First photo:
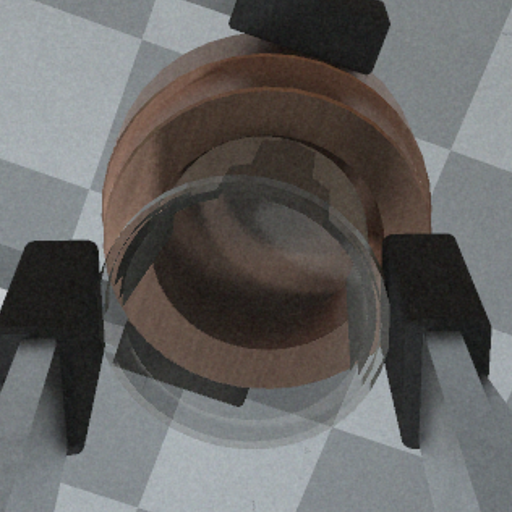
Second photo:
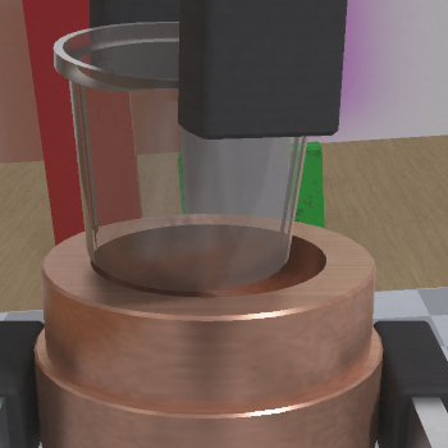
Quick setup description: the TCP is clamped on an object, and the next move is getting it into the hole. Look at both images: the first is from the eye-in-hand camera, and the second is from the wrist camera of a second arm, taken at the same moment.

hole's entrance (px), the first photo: (267, 245)
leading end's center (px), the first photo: (265, 231)
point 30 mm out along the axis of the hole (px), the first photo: (271, 360)
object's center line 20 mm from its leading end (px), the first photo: (246, 300)
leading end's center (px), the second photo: (188, 246)
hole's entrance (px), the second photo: (208, 256)
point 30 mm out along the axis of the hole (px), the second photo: (207, 13)
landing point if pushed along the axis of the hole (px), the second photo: (188, 259)
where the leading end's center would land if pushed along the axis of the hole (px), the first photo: (265, 226)
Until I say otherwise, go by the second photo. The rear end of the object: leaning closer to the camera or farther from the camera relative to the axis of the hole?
closer
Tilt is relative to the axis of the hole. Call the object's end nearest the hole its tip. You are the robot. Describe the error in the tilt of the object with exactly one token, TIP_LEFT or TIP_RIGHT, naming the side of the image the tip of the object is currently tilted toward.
TIP_LEFT
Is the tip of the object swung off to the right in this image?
No.
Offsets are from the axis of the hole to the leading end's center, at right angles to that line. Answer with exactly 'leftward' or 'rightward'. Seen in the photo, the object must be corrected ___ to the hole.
rightward
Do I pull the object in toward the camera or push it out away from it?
Push it out away from the camera, 1.0 mm.
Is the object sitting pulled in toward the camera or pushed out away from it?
Pulled in toward the camera, 1.0 mm.
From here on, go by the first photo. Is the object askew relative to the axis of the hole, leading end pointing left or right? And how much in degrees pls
right, 6.9°
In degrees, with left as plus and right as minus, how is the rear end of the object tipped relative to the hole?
+6.9°
